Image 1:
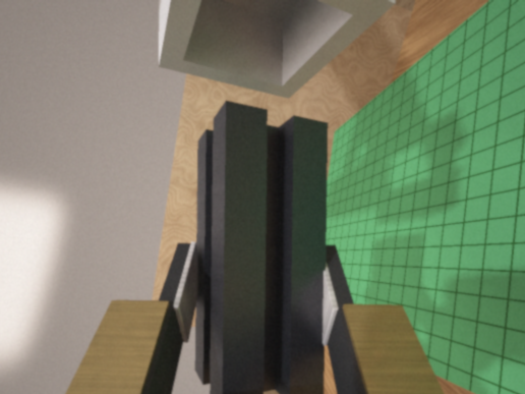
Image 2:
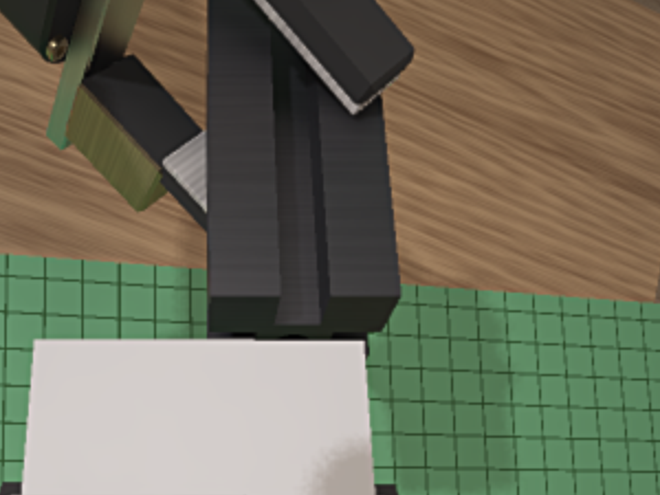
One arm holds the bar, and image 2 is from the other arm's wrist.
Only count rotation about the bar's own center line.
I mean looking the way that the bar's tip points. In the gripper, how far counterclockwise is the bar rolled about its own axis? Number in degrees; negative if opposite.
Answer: -24

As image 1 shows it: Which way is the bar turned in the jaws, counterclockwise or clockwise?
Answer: clockwise
